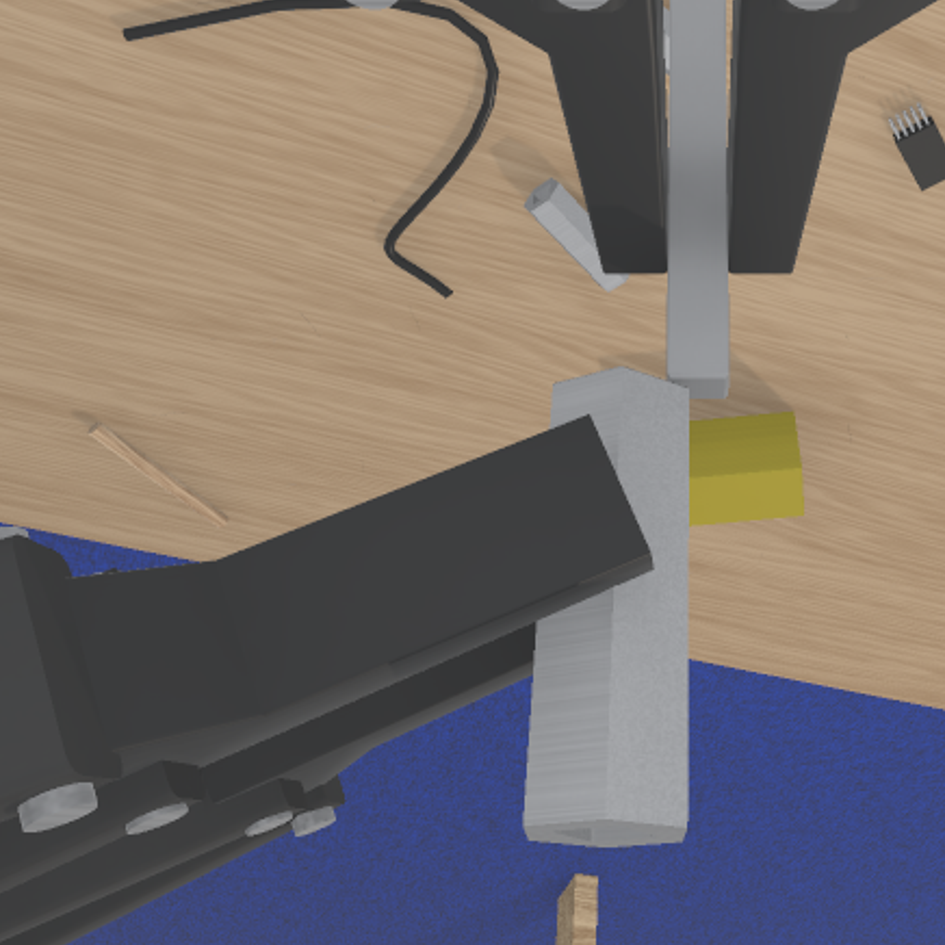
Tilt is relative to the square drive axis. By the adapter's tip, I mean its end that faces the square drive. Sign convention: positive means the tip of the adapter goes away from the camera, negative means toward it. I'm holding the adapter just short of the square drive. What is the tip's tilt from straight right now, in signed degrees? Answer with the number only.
7

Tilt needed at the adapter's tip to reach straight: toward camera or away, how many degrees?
Toward, 7°

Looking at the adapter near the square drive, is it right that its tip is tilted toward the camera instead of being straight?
No

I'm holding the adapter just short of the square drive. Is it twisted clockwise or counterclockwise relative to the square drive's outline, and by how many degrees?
Counterclockwise, 26 degrees.

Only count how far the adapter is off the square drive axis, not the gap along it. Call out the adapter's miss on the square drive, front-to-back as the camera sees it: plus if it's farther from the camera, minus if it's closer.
+1.5 mm

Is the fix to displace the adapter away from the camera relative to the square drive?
No

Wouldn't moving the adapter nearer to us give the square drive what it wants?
Yes

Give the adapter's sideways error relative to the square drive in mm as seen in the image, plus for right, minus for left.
-7.8 mm

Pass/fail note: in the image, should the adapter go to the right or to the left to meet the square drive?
To the right

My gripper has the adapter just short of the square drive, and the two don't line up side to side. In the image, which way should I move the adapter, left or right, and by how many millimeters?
Right, 7.8 mm
